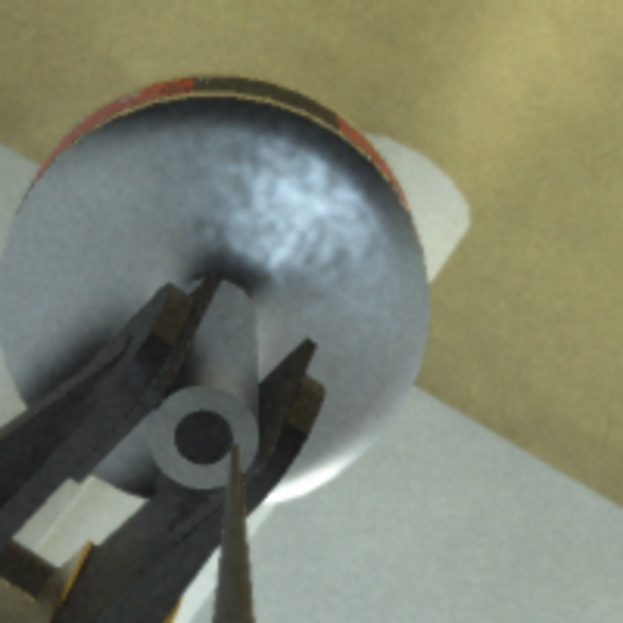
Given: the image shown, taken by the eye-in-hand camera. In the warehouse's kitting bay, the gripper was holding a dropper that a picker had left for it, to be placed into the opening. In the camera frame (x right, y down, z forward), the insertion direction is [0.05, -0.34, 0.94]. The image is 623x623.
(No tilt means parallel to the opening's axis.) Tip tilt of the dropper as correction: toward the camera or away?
As correction, the tip should be tilted 11° away from the camera.
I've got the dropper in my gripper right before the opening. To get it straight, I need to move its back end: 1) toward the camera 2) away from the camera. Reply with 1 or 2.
1
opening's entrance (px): (203,437)
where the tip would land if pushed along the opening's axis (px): (235,433)
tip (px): (235,447)
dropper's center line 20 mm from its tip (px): (234,554)
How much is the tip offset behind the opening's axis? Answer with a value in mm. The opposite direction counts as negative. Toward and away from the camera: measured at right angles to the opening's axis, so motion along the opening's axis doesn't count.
-0.7
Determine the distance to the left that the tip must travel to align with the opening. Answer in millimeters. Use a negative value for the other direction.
3.6
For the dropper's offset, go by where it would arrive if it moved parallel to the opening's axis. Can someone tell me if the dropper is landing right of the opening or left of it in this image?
It's landing right of it.
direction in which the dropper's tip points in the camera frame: [0.05, -0.52, 0.85]
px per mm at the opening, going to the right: 8.9
